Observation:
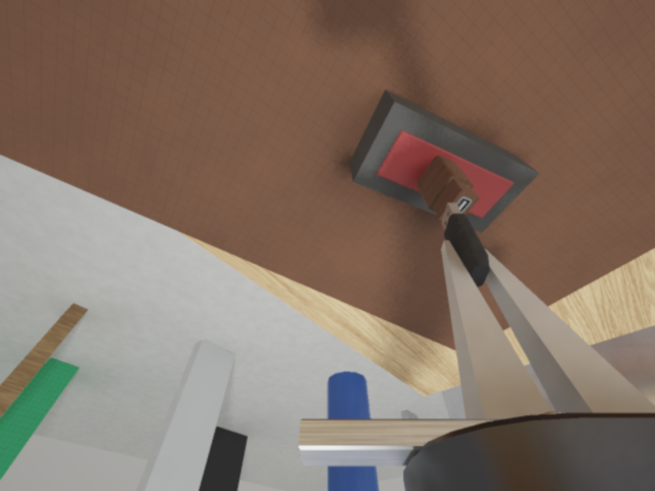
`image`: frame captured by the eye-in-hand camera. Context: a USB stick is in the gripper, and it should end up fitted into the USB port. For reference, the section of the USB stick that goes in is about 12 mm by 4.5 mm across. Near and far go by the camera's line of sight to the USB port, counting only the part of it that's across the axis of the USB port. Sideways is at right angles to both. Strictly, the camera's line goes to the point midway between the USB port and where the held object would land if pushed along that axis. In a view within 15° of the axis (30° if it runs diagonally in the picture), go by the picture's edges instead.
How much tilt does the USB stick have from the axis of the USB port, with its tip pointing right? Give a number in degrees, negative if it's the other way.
3
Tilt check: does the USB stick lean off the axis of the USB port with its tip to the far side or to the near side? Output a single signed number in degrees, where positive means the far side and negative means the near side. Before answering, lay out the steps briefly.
Tip at (448, 213)
30 mm back along its center line: (465, 248)
If it were straight, that would be at (472, 251)
The difference has a component of 5.5 px to the near side
At about 1.66 px/mm, that's 5.5 / 1.66 = 3.3 mm
Its back end leans asin(3.3 / 30) = 6° that way, so its tip points to the far side
So: 6
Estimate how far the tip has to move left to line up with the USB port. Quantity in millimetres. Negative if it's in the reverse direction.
-5.1
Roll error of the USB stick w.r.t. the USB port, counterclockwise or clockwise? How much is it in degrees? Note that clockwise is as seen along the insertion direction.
counterclockwise, 23 deg
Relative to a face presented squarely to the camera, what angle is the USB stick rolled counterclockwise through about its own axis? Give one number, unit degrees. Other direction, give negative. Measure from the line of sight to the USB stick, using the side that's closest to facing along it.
-34
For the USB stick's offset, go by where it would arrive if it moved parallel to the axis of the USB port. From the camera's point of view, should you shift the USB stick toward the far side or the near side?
The far side
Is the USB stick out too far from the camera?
No
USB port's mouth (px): (458, 209)
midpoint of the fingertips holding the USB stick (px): (457, 243)
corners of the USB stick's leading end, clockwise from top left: (447, 202), (456, 202), (450, 223), (441, 222)
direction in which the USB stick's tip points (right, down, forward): [0.11, -0.59, 0.80]
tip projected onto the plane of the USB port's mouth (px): (444, 205)
